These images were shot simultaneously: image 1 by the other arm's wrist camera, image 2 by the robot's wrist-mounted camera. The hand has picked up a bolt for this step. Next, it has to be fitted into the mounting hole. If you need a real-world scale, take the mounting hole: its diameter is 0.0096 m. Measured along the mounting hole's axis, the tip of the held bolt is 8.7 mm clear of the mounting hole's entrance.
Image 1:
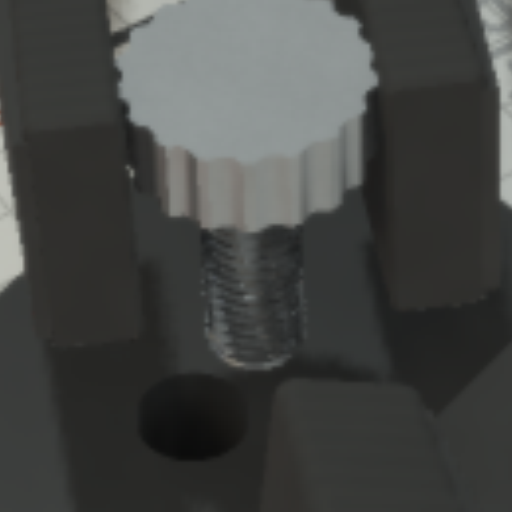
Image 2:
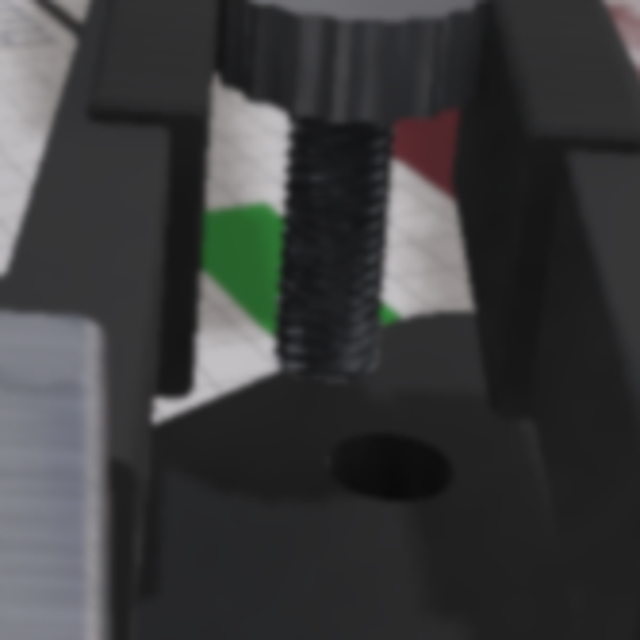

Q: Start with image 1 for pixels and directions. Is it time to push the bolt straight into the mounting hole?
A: Not yet. Shift the bolt 5.4 mm to the left and 1.0 mm toward the viewer. Then slide it straight in.
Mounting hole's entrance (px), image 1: (192,416)
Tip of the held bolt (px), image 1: (255,335)
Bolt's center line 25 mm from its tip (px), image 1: (246,111)
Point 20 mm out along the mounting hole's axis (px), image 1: (182,251)
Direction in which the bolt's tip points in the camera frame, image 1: [0.11, 0.69, 0.71]
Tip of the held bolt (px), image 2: (325,359)
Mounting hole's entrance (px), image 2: (390,466)
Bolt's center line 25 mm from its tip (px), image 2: (348,34)
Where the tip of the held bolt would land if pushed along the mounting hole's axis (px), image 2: (317,466)
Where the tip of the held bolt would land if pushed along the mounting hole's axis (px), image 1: (257,404)
